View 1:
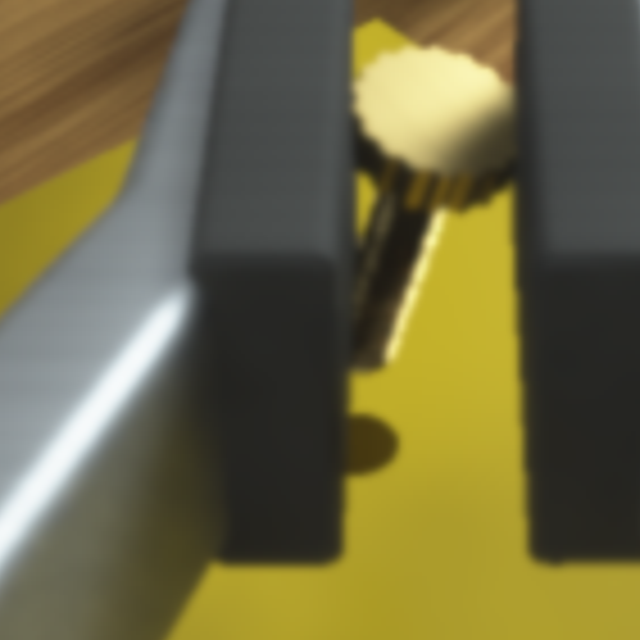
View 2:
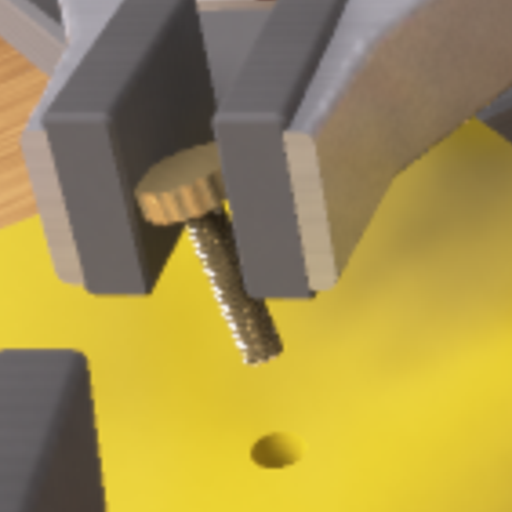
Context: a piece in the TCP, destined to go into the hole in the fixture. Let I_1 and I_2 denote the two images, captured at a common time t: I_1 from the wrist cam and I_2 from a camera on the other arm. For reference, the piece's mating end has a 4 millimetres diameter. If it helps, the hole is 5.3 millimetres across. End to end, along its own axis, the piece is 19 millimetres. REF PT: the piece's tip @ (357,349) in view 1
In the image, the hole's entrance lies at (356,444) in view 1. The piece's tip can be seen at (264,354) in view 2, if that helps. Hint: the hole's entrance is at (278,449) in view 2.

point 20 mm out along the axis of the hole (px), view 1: (349,182)
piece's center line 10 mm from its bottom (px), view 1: (399,231)
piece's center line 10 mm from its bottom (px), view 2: (224,261)
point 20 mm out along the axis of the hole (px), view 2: (243,275)
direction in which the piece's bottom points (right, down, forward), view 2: [0.31, 0.87, 0.39]
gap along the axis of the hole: 10 mm
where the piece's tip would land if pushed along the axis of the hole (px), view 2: (280,434)
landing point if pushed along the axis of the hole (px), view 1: (360,470)
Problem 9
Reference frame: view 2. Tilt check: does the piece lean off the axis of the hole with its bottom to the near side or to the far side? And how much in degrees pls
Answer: 12° to the near side
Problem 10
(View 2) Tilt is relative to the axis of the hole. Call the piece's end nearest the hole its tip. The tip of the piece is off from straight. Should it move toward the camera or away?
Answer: away
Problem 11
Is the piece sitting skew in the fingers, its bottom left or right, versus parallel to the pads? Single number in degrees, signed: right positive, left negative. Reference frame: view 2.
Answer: 14
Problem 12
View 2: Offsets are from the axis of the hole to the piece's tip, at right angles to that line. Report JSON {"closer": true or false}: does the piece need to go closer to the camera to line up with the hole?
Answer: {"closer": true}
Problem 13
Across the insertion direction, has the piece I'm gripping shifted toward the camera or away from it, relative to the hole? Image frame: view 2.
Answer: It has shifted away from the camera.
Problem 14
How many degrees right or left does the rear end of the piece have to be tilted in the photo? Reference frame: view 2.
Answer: 11° right.
